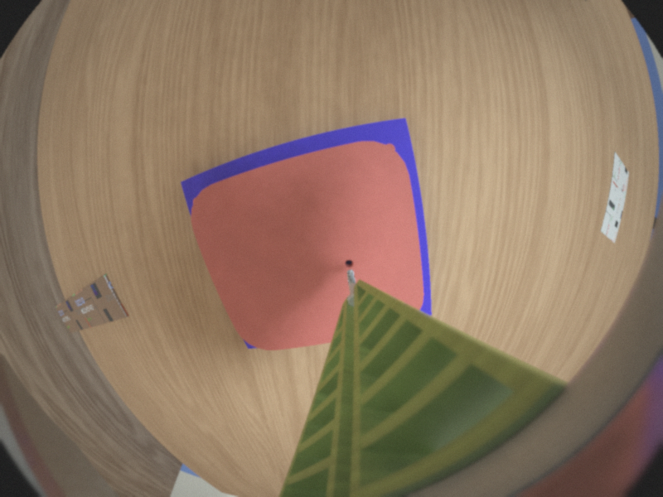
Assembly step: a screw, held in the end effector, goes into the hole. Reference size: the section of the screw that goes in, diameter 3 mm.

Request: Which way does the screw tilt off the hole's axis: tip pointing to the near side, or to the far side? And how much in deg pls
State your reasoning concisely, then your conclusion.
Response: If it were straight, the screw would be seen about 25° from end-on
It's seen about 25° from end-on
Its back end leans 25 - 25 = 0°
Answer: 0 degrees
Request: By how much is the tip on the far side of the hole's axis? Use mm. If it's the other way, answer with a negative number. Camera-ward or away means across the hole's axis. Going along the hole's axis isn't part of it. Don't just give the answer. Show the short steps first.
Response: Tip at (350, 272), hole at (349, 263)
Gap along the axis ≈ 7.4 mm
Pushed straight in, it lands at (349, 265)
Its miss has a component of 1.8 px to the far side
Scale that way ≈ 1.95 px/mm
Offset = 1.8 / 1.95 = 0.9 mm
Answer: 0.9
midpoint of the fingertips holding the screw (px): (355, 294)
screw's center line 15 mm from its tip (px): (352, 288)
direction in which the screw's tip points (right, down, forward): [0.00, -0.32, 0.95]
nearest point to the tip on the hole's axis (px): (350, 270)
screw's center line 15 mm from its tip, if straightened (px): (352, 288)
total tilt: 0 degrees
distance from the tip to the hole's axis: 0.9 mm
